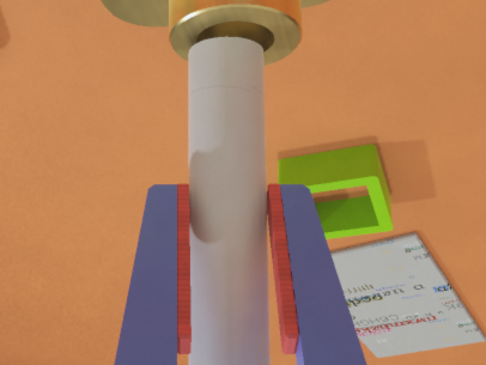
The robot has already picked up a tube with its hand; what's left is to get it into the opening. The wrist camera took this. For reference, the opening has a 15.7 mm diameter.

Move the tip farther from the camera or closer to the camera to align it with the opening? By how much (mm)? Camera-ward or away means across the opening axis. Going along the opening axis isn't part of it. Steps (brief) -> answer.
Tip at (226, 52), opening at (235, 41)
Gap along the axis ≈ 1.7 mm
Pushed straight in, it lands at (225, 45)
Its miss has a component of 4.3 px farther from the camera
Scale that way ≈ 2.38 px/mm
Offset = 4.3 / 2.38 = 1.8 mm
So: 1.8 mm closer
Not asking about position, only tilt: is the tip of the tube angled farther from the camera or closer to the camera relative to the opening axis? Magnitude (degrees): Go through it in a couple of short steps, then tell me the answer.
Tip at (226, 52)
50 mm back along its center line: (228, 298)
If it were straight, that would be at (230, 296)
The difference has a component of 3.0 px farther from the camera
At about 0.94 px/mm, that's 3.0 / 0.94 = 3.2 mm
Its rear end leans asin(3.2 / 50) = 4° that way, so its tip points closer to the camera
So: 4° closer
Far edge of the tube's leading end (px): (226, 67)
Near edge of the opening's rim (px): (235, 21)
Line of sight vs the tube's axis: 66°
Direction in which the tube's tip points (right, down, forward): [0.00, -0.98, 0.22]
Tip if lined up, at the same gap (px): (235, 48)
